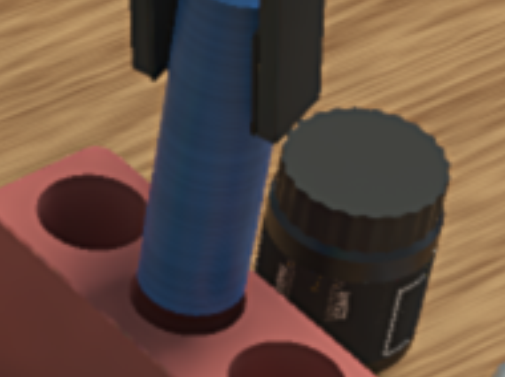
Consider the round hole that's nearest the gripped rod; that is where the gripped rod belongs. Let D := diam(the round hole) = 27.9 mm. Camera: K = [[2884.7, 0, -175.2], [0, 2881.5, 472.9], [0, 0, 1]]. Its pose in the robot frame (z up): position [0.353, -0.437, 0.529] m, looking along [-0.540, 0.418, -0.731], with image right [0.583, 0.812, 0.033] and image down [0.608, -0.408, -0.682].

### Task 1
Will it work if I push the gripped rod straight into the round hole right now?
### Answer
Yes. It's lined up and straight, so slide it straight in.

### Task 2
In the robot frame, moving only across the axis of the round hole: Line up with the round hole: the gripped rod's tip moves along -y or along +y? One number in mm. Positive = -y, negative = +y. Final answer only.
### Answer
0.5

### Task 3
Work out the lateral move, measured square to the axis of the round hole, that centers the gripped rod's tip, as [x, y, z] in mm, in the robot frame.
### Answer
[0.1, -0.5, 0.0]
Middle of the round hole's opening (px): (187, 295)
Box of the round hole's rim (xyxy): [128, 255, 246, 336]
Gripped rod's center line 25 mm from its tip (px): (204, 203)
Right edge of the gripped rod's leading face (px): (236, 290)
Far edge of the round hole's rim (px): (194, 256)
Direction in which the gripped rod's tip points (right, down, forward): [-0.03, 0.68, 0.73]
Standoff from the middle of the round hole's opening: 3.5 mm
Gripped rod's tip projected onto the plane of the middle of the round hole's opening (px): (188, 294)
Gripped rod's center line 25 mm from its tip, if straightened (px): (204, 203)
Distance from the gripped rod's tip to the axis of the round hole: 0.5 mm
